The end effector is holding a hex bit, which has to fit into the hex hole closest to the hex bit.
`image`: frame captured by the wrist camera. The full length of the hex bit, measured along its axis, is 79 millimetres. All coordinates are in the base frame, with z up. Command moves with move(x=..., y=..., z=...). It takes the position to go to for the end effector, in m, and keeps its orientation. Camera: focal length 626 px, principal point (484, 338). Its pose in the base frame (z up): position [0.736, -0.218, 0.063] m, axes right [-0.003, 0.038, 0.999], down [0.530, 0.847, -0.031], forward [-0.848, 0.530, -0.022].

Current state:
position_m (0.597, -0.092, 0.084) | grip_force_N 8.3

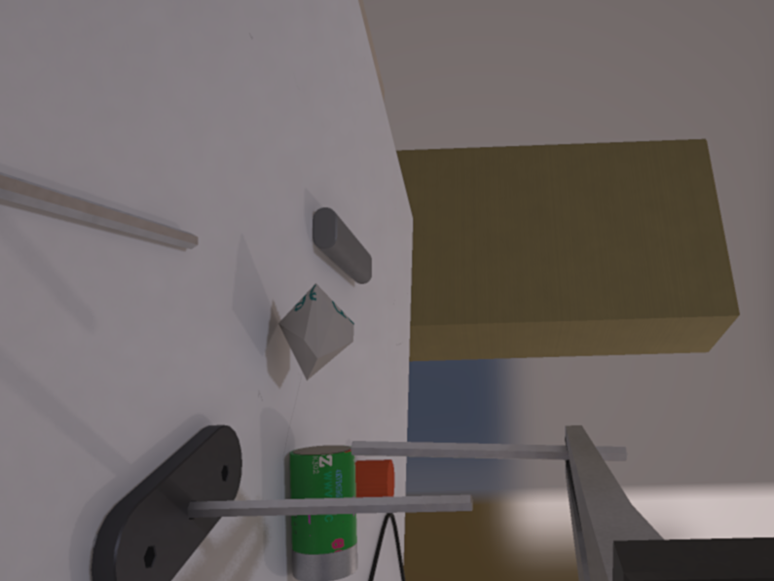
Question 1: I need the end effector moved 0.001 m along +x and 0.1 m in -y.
move(x=0.598, y=-0.192, z=0.084)
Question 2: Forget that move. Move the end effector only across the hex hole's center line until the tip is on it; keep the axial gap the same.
move(x=0.599, y=-0.085, z=0.084)
